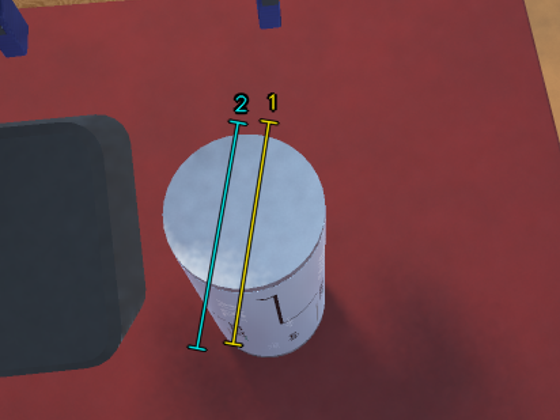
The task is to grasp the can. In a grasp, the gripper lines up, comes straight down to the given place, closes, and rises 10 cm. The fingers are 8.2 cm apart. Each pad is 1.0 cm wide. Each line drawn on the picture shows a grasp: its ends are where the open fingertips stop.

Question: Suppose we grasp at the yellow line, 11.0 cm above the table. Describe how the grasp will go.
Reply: It's held firmly, and lifts cleanly.
